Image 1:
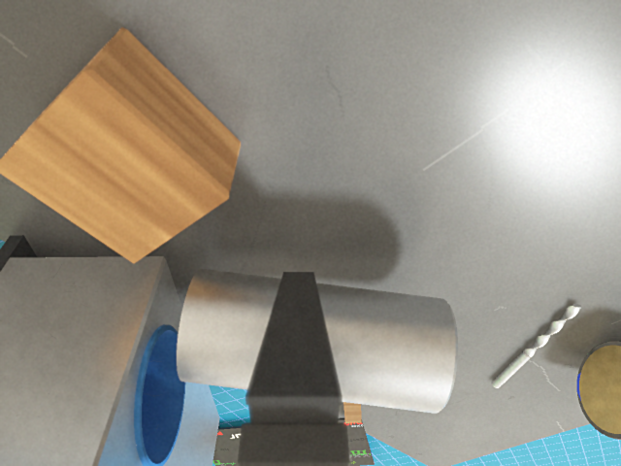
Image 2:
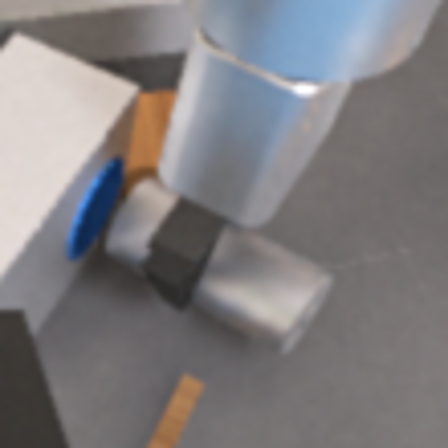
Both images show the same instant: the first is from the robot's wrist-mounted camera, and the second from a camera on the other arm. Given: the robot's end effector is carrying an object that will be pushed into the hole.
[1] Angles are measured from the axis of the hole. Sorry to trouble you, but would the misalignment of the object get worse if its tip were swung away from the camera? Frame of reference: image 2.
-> Yes
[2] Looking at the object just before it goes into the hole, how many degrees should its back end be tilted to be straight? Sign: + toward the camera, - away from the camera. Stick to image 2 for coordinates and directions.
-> -7°
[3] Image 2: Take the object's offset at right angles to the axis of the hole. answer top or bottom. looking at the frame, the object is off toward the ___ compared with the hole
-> top
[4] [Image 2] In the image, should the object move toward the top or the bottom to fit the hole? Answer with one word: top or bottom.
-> bottom
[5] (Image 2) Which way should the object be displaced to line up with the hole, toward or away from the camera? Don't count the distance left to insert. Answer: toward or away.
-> toward
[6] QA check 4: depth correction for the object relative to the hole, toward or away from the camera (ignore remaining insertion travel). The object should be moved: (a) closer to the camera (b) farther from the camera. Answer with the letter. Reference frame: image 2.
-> a
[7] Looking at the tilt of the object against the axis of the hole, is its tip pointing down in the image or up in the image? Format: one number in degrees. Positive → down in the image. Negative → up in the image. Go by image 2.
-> -3
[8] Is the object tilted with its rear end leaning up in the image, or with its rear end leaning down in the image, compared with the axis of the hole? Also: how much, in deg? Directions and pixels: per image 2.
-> Down, 3°
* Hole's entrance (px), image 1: (165, 394)
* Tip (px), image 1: (193, 323)
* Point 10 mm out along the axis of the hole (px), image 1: (202, 394)
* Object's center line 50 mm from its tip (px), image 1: (374, 346)
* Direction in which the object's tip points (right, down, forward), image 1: [-0.99, -0.12, 0.01]
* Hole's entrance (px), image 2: (97, 210)
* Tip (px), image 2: (132, 217)
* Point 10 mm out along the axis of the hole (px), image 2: (124, 223)
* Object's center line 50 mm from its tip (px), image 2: (258, 287)
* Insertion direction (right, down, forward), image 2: [-0.85, -0.45, 0.27]
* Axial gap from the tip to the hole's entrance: 8 mm
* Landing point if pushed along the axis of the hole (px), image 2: (112, 208)
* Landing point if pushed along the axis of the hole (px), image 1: (166, 323)
